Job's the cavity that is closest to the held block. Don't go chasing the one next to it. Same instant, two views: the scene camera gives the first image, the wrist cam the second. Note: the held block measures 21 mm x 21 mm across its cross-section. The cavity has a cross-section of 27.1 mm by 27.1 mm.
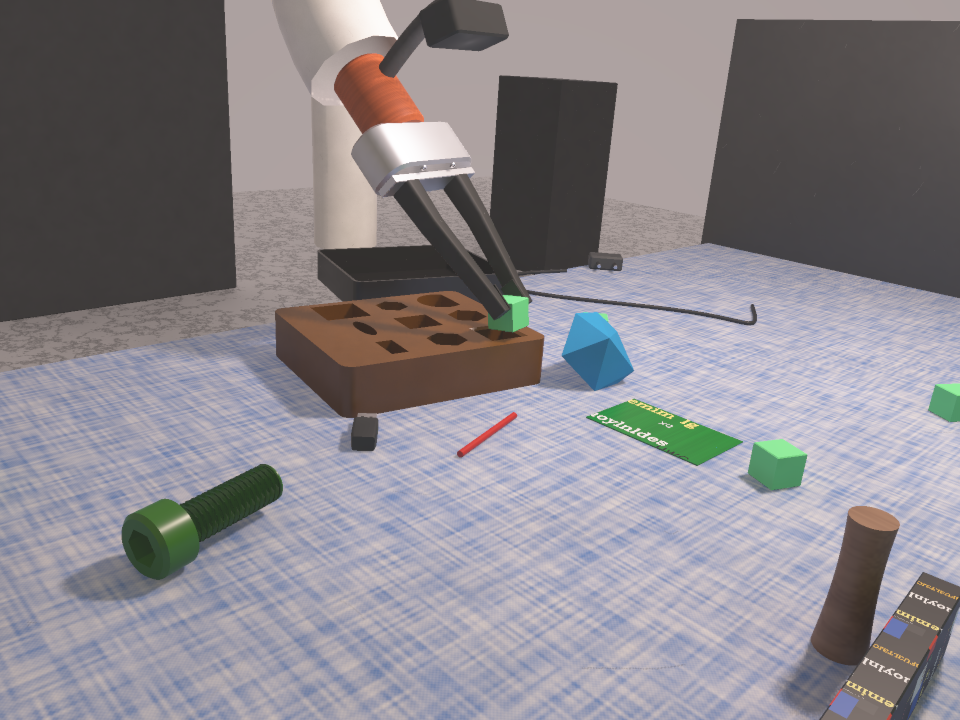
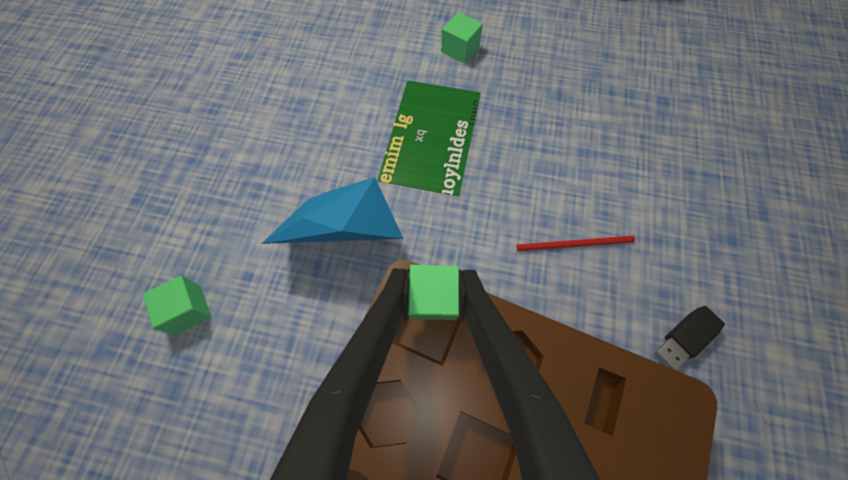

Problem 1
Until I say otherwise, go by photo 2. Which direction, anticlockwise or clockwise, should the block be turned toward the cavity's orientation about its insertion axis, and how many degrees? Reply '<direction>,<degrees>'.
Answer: clockwise,22.4
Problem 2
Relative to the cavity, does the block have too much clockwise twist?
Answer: No.
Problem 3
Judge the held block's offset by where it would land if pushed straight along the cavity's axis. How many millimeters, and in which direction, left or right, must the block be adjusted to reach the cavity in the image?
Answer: 3.5 mm, left
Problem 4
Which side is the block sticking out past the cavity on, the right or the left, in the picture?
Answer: right
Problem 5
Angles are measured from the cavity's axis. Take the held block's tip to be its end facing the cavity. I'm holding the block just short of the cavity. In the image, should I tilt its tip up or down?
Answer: Down
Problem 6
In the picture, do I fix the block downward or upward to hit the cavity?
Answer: Fix it downward in the picture.
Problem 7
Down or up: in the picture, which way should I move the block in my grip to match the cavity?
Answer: down
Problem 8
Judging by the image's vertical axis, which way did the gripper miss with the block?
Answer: Up
